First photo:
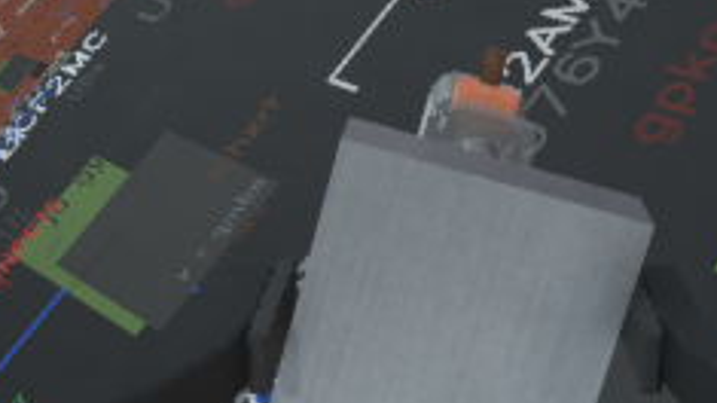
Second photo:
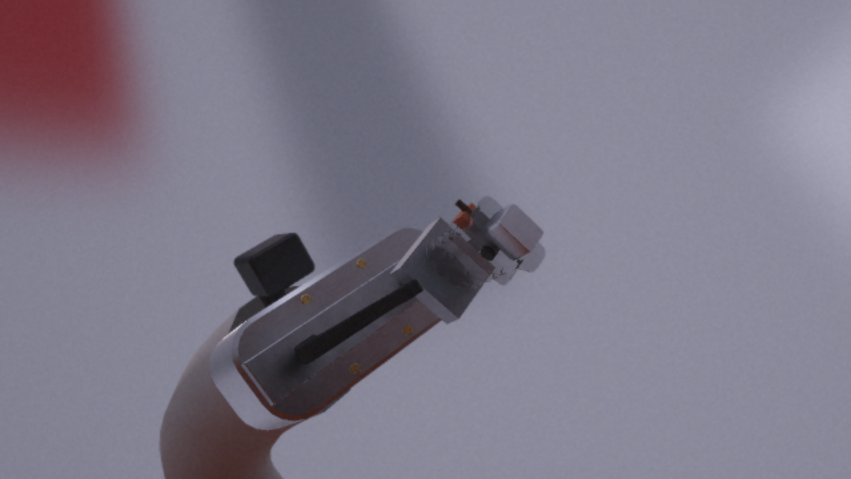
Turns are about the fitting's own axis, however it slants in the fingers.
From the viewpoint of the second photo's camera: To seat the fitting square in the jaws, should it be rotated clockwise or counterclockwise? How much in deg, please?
Clockwise, 16°
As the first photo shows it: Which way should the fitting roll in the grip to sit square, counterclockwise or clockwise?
Counterclockwise
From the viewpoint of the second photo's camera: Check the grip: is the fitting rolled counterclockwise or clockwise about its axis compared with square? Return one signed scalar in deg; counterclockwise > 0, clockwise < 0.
+16
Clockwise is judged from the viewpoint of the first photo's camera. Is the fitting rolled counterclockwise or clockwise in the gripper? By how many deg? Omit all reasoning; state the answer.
Clockwise, 16°
